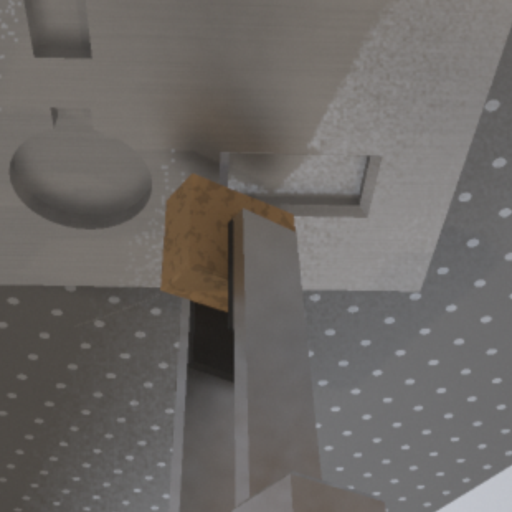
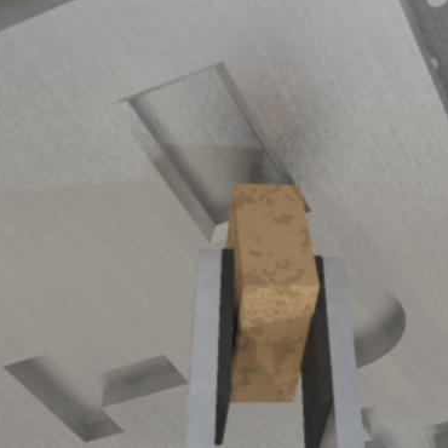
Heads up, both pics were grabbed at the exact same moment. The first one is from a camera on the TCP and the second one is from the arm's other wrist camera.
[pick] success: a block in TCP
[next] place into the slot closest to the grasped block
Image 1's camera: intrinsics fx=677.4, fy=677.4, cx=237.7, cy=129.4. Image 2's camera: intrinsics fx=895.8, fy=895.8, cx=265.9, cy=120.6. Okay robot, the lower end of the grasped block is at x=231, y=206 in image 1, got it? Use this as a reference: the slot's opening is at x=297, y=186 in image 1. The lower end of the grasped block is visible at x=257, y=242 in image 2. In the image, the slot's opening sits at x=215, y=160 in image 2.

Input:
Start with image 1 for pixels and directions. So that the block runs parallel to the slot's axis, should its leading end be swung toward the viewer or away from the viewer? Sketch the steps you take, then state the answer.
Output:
Leading end at x=231, y=206
10 mm back along its center line: x=231, y=243
If it were straight, that would be at x=231, y=240
The difference has a component of 3.2 px away from the viewer
At about 3.15 px/mm, that's 3.2 / 3.15 = 1.0 mm
Its tail end leans asin(1.0 / 10) = 6° that way, so its leading end points toward the viewer
=> away
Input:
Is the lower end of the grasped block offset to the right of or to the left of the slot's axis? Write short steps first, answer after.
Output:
Leading end at x=231, y=206, slot at x=297, y=186
Gap along the axis ≈ 6.0 mm
Pushed straight in, it lands at x=231, y=187
Its miss has a component of 66.3 px to the left
Scale that way ≈ 4.36 px/mm
Offset = 66.3 / 4.36 = 15.2 mm
=> left
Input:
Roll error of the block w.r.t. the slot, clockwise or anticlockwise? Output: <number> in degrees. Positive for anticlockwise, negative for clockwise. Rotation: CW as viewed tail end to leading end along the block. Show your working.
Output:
Across its leading end, its midline runs from x=180, y=186 to x=277, y=224
Matched to the slot, that would run from x=172, y=205 to x=288, y=206
So it's rolled about 31° clockwise
=> -31
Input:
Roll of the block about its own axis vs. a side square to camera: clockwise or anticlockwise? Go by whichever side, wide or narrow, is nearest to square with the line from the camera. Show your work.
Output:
Across its leading end, its midline runs from x=180, y=186 to x=277, y=224
Square to the camera, that would run from x=173, y=207 to x=289, y=204
So it's rolled about 34° clockwise
=> clockwise
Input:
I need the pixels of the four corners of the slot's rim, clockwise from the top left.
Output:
x=229, y=158, x=372, y=162, x=360, y=211, x=227, y=209
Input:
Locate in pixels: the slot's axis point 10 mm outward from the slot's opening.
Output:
x=301, y=218
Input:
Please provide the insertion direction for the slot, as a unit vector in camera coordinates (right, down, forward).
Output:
[-0.01, -0.64, 0.77]
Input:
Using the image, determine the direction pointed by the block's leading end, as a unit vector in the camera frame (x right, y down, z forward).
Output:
[-0.02, -0.71, 0.70]
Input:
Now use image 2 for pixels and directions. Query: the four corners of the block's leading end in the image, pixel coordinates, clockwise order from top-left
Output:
x=235, y=184, x=296, y=185, x=276, y=294, x=221, y=294
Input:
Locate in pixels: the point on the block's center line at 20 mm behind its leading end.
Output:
x=268, y=333
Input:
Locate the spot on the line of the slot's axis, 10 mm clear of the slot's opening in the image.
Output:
x=213, y=202
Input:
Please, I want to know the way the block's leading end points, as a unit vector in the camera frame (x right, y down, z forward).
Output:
[-0.10, -0.59, 0.80]
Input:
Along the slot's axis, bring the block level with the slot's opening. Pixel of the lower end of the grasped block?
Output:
x=257, y=217
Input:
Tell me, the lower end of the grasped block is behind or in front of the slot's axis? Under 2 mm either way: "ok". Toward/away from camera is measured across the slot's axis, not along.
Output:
behind
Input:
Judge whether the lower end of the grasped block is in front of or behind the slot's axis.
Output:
behind
